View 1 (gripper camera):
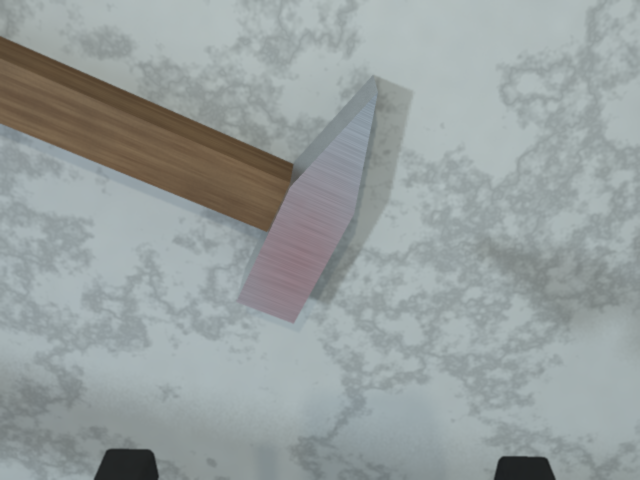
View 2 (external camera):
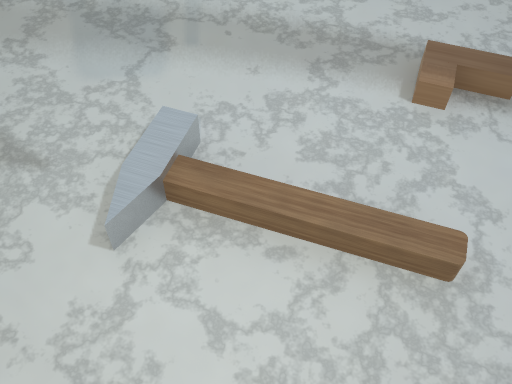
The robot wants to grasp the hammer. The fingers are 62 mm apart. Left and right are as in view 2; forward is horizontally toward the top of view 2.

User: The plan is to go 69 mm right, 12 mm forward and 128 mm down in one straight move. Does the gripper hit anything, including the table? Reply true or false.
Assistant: false
